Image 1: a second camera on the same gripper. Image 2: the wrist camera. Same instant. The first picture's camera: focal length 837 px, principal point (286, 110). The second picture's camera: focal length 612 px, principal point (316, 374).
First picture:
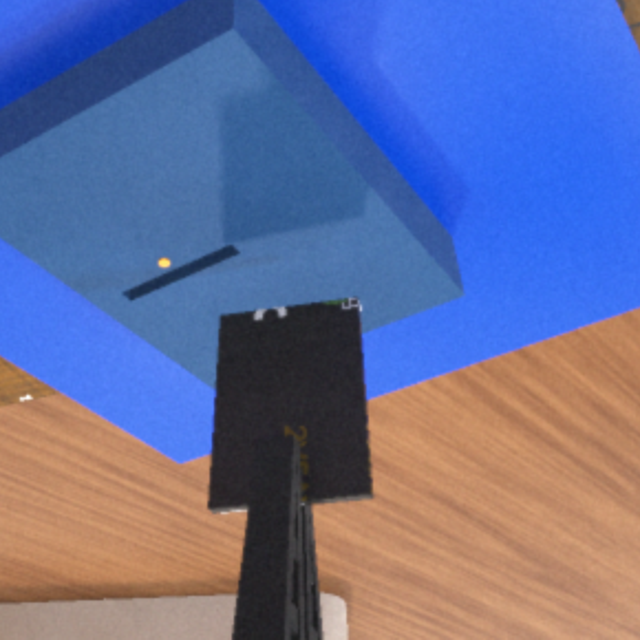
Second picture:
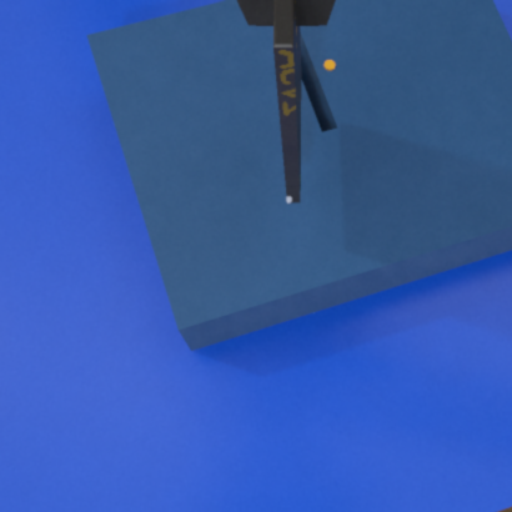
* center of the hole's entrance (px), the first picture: (179, 273)
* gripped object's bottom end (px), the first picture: (289, 308)
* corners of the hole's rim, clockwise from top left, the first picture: (120, 293), (230, 244), (240, 253), (131, 301)
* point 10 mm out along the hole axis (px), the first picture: (175, 321)
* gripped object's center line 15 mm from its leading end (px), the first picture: (289, 392)
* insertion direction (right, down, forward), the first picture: [-0.02, -0.67, 0.74]
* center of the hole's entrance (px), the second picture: (307, 71)
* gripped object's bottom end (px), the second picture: (294, 136)
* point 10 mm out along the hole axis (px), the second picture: (309, 30)
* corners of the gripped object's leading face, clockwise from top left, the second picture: (288, 72), (301, 72), (300, 203), (287, 203)
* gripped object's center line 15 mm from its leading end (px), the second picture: (290, 67)
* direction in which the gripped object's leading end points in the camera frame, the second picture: [0.00, 0.25, 0.97]
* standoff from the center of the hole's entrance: 9.6 mm
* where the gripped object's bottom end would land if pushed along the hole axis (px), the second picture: (293, 168)
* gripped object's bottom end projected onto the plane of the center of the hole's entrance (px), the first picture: (287, 263)
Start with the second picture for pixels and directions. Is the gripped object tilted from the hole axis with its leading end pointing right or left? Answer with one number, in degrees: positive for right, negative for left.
+2.7
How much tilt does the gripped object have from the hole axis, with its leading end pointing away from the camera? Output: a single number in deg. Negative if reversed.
-2.0
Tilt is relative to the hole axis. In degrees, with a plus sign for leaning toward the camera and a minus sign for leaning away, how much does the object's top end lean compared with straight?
-2.0°
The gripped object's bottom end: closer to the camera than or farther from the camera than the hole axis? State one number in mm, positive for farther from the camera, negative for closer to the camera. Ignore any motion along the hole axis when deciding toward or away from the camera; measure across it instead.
-19.6
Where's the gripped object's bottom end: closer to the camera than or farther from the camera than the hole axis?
closer
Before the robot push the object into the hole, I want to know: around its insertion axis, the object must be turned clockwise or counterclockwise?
Counterclockwise
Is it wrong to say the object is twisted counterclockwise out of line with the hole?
Yes
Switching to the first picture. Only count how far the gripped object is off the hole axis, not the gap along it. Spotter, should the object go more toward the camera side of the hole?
No
